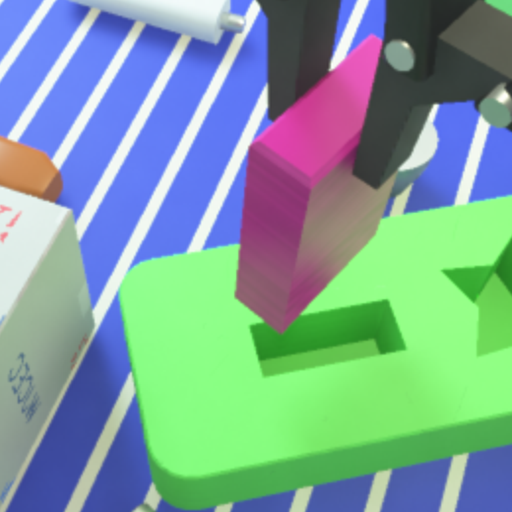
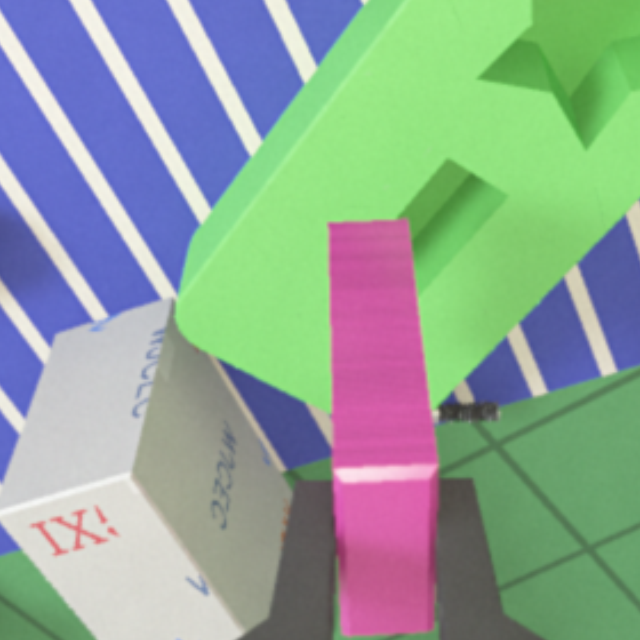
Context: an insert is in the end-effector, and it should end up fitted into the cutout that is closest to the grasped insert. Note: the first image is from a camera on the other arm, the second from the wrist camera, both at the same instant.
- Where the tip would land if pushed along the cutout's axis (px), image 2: [369, 237]
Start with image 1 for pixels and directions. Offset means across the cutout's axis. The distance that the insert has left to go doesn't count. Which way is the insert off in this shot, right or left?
It's off to the left.
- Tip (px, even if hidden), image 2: [369, 296]
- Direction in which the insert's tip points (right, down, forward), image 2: [-0.06, -0.58, 0.81]
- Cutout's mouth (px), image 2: [421, 242]
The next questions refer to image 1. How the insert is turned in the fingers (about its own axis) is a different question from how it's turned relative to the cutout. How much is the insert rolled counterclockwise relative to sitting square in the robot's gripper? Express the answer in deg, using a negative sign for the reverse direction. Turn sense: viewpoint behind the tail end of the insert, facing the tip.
0
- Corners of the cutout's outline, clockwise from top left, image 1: [248, 324], [388, 298], [407, 349], [263, 377]
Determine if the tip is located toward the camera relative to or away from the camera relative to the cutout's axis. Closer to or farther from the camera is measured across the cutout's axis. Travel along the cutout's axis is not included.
Away
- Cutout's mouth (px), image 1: [327, 337]
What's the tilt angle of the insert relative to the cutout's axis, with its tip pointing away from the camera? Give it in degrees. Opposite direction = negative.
3
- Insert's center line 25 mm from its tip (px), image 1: [320, 203]
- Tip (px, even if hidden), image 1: [305, 268]
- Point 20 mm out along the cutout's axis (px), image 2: [426, 310]
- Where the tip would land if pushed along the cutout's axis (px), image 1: [298, 309]
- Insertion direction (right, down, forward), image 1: [0.00, 0.53, 0.85]
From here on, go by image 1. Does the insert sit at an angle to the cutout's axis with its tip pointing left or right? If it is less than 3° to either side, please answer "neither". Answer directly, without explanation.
neither
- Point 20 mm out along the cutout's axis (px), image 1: [338, 292]
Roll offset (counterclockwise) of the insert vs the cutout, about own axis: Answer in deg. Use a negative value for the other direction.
36
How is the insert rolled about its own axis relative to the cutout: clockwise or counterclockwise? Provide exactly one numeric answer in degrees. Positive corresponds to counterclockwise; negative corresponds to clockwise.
36
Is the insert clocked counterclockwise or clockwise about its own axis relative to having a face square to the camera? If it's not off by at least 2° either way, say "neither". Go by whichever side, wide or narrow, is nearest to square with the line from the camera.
Clockwise
